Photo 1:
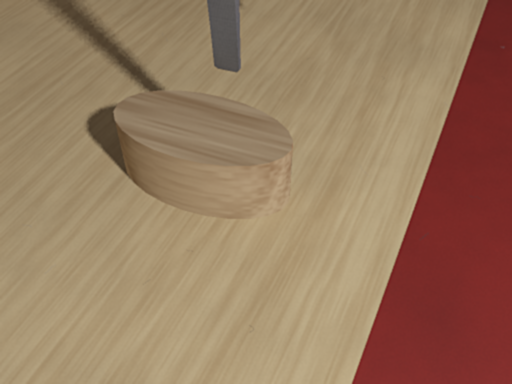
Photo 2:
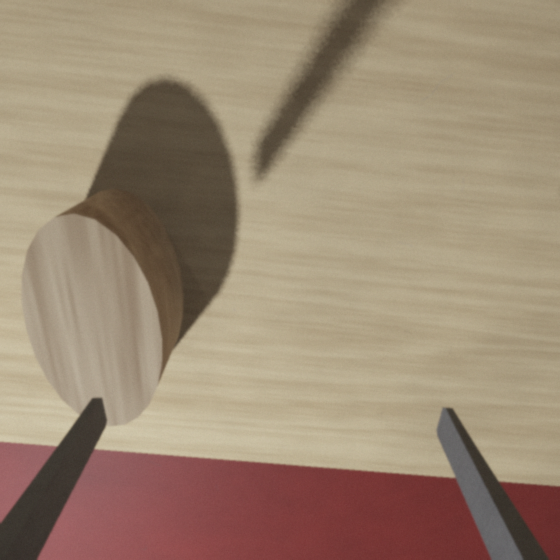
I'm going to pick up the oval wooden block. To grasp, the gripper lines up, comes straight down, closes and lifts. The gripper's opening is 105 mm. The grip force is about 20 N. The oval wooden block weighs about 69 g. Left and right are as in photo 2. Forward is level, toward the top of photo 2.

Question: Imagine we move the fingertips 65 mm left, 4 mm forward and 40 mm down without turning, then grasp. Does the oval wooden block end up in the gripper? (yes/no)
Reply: yes

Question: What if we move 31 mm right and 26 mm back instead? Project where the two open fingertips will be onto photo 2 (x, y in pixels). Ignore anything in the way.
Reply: [209, 465] and [516, 474]

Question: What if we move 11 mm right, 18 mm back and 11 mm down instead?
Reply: [157, 424] and [448, 432]
